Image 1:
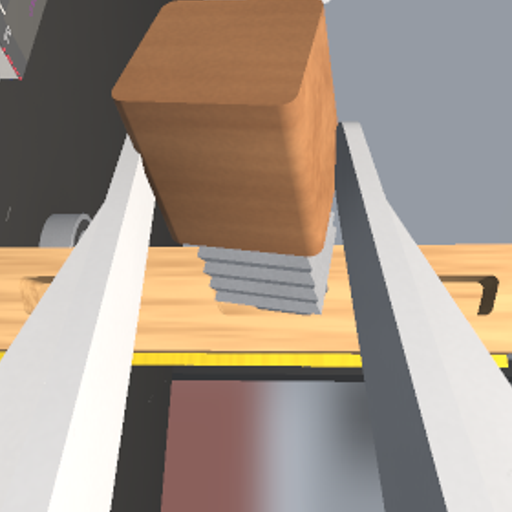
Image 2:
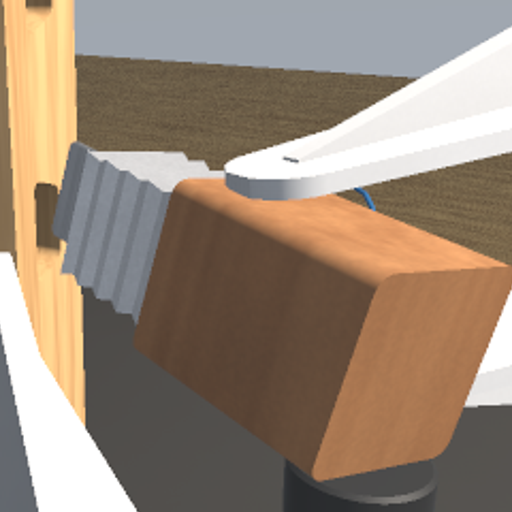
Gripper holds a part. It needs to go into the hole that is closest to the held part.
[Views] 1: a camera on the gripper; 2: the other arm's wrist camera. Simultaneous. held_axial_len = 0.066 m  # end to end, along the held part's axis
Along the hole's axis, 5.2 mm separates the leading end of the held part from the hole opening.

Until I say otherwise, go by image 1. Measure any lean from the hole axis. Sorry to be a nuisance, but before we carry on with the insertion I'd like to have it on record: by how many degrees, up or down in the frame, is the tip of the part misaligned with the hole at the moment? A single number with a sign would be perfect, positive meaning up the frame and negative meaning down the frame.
-25.9°
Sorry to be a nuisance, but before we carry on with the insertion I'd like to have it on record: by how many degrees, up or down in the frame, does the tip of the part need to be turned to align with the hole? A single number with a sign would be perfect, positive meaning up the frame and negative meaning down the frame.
+25.9°
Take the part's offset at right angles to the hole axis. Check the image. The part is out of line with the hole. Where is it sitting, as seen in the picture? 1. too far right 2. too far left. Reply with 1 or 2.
1
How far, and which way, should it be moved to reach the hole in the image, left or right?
8 mm left
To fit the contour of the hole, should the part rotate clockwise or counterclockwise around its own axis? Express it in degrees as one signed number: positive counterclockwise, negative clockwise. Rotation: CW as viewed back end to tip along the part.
10.4
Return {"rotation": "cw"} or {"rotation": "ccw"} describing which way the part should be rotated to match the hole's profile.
{"rotation": "ccw"}
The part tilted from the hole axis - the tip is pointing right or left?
right
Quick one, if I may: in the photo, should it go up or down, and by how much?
Up, 1 mm
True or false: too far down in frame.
True
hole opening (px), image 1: x=251, y=295
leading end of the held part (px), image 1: x=286, y=298
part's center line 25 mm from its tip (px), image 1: x=267, y=224
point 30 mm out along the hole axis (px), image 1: x=239, y=277
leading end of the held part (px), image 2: x=76, y=187
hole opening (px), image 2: x=48, y=227
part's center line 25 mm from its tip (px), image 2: x=173, y=240
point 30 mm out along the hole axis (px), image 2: x=213, y=252
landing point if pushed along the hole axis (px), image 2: x=49, y=184
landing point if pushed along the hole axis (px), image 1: x=286, y=300
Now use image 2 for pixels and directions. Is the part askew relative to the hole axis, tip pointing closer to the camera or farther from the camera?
farther
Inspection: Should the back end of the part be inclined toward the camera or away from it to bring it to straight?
The back end should be inclined 22.3° away from the camera.
